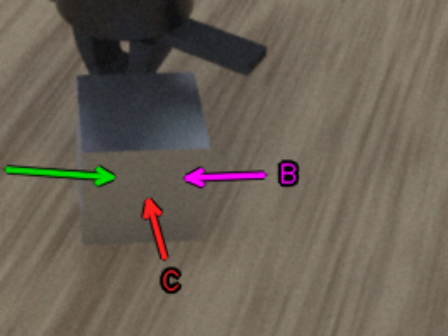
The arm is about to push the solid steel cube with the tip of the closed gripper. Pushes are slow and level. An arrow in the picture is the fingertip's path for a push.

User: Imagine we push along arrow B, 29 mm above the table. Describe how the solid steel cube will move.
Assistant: It slides, and turns clockwise by about 25° (seen from above).
